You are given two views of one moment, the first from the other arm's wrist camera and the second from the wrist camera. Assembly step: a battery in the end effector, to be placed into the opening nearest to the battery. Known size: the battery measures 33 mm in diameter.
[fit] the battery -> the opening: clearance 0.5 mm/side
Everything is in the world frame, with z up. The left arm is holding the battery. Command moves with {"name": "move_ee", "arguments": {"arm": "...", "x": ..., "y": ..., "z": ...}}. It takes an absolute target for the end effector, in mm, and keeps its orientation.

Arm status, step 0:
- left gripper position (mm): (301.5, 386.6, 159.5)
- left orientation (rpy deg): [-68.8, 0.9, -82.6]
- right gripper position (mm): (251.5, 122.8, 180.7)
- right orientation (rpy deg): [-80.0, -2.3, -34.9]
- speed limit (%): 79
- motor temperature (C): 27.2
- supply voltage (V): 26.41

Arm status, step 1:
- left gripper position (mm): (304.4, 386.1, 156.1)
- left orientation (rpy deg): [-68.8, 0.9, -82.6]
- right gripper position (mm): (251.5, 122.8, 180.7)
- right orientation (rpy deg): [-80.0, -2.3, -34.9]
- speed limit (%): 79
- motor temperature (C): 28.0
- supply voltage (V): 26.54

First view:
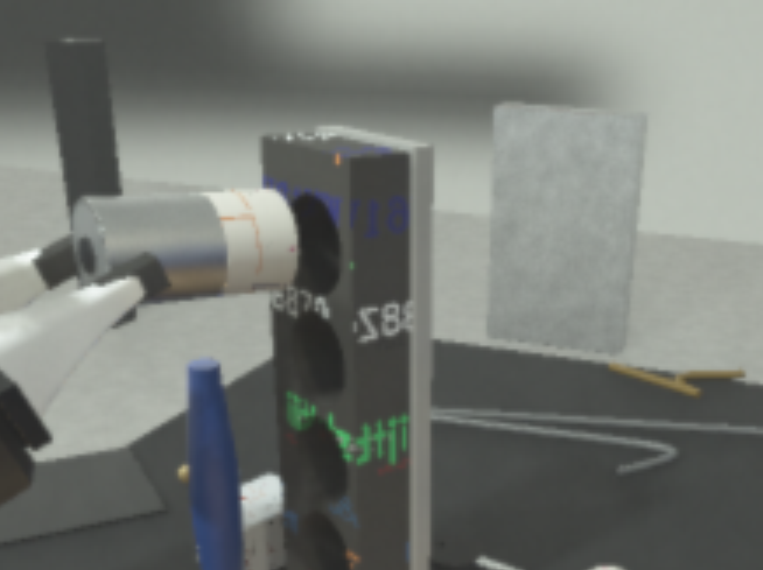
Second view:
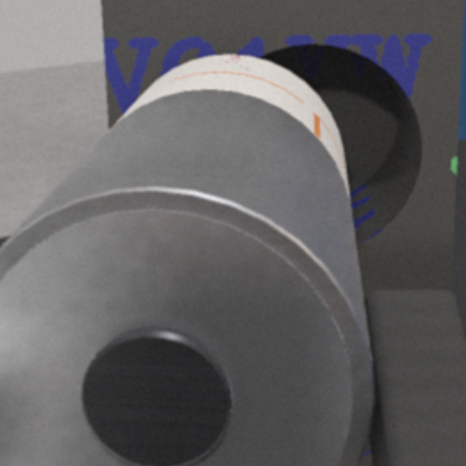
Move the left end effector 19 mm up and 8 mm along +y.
{"name": "move_ee", "arguments": {"arm": "left", "x": 304.4, "y": 394.1, "z": 175.1}}
